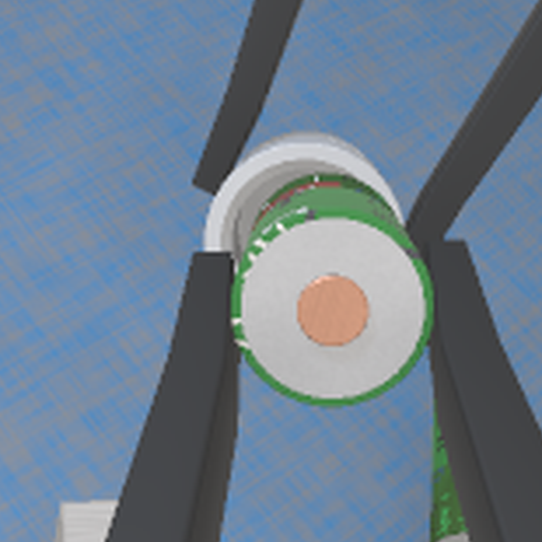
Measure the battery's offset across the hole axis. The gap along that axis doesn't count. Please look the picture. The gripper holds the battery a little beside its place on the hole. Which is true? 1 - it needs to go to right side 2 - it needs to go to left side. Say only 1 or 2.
2
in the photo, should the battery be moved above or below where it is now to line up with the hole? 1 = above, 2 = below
2
